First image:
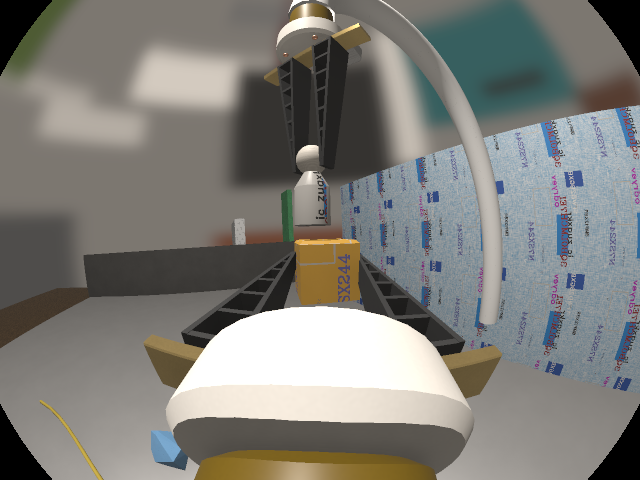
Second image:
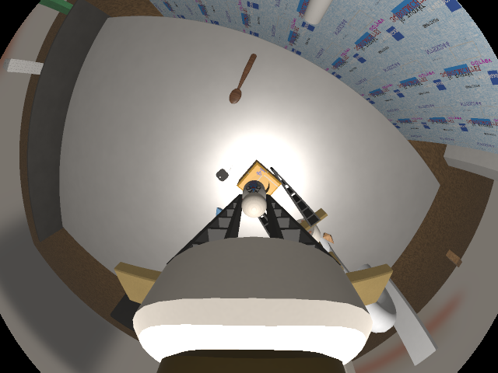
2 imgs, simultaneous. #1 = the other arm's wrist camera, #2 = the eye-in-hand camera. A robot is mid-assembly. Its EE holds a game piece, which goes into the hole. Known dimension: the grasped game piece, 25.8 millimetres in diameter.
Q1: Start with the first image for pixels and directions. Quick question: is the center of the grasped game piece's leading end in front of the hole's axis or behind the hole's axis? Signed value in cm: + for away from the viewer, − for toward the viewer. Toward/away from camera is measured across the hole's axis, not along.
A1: +0.08
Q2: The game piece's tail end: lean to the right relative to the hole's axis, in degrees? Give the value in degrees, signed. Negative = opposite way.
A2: 0.0
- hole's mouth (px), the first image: x=322, y=239
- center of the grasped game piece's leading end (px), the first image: x=312, y=225
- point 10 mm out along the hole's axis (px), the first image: x=322, y=225
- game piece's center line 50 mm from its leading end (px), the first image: x=311, y=158
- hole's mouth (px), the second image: x=259, y=185
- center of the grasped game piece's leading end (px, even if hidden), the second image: x=254, y=190
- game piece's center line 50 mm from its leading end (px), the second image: x=254, y=205
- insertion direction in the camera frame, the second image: [0.03, -0.24, 0.97]
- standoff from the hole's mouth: 1.02 cm
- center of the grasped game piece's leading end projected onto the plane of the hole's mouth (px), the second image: x=254, y=188
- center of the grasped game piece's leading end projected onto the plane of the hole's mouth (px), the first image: x=313, y=240
